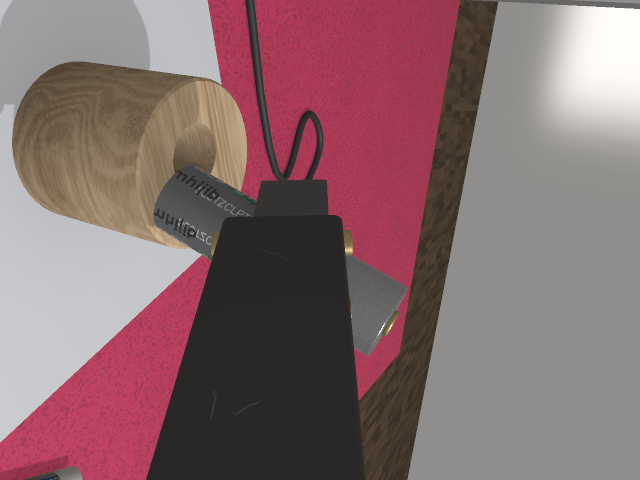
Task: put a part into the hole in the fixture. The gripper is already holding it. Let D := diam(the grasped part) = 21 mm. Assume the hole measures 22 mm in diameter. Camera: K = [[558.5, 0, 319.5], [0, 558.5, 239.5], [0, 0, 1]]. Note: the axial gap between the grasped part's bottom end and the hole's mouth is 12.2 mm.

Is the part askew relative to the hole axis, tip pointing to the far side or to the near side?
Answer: Near side
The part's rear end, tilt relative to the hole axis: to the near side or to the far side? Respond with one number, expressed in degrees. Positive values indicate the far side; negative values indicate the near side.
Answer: 10
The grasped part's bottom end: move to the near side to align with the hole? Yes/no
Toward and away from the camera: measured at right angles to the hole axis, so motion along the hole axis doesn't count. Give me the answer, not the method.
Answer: No
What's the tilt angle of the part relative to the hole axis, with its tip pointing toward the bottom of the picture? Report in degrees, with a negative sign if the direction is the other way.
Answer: -16
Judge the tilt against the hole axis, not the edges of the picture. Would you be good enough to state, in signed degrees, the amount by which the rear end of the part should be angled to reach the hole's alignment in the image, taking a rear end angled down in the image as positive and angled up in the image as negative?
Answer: -16°
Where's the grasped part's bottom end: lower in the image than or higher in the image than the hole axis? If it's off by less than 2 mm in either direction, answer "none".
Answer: Lower
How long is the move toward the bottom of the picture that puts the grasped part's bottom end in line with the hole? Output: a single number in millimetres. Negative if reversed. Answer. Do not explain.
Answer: -13
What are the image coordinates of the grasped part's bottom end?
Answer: (177, 196)
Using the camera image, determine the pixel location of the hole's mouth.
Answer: (195, 156)
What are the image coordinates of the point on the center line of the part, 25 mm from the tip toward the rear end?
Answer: (248, 238)
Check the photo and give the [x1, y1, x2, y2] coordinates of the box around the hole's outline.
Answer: [173, 122, 215, 189]
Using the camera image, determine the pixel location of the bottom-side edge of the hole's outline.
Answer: (188, 189)
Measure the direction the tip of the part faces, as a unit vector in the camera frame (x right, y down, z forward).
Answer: [-0.85, -0.49, 0.21]
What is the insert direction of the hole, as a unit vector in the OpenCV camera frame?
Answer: [-0.89, -0.22, 0.40]
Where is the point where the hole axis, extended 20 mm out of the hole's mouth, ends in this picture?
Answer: (246, 166)
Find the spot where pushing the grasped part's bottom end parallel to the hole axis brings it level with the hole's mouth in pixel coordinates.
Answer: (145, 189)
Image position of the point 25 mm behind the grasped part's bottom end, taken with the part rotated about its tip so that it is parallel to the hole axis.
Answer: (249, 214)
